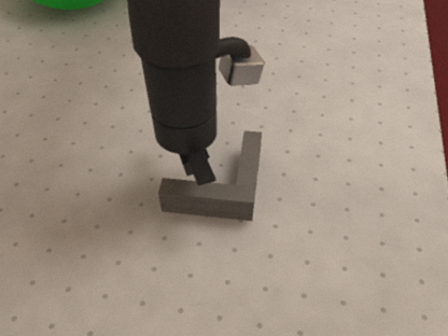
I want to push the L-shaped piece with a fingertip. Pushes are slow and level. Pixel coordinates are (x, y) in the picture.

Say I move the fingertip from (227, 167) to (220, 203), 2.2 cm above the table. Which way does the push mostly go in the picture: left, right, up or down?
down

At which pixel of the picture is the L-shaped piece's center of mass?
(227, 184)

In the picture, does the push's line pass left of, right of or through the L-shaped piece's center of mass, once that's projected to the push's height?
Through it

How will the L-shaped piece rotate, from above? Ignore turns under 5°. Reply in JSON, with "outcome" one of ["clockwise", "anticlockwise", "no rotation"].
{"outcome": "no rotation"}
